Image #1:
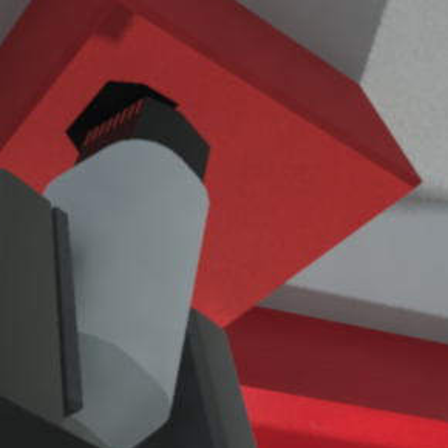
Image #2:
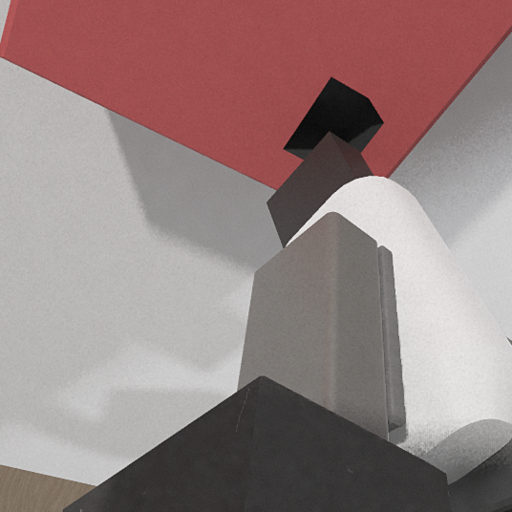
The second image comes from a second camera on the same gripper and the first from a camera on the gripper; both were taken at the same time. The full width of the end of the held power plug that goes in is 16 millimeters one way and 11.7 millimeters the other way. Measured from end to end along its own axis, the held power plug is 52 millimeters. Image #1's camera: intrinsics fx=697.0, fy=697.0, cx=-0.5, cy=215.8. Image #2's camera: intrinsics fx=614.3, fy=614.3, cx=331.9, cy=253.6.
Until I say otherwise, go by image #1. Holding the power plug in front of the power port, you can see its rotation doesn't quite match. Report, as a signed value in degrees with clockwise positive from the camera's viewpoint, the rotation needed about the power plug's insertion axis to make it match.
-12 degrees
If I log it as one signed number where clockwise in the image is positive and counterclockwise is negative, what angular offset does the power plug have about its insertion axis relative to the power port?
12°
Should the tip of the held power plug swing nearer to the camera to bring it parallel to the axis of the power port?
yes
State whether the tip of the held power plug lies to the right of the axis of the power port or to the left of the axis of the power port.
right
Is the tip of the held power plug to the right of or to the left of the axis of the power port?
right
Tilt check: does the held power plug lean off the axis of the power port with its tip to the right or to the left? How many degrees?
17 degrees right
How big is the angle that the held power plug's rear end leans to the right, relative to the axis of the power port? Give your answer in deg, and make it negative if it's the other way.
-17
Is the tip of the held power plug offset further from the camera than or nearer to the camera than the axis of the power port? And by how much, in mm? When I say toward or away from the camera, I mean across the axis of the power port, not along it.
3.0 mm nearer
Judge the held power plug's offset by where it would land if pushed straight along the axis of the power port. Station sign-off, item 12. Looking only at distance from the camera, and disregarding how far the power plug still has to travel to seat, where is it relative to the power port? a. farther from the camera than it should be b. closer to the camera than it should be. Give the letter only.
b
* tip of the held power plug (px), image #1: (141, 142)
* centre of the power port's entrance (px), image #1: (116, 123)
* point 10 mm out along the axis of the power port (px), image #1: (123, 162)
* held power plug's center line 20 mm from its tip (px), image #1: (112, 231)
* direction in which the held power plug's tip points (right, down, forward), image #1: [0.33, -0.64, 0.69]
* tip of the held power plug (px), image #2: (322, 182)
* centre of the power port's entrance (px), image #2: (336, 131)
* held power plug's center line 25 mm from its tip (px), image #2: (373, 286)
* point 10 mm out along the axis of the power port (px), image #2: (335, 164)
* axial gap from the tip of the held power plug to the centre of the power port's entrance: 9.8 mm
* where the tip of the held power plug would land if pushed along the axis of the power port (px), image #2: (323, 149)
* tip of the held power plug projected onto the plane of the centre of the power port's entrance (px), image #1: (133, 104)
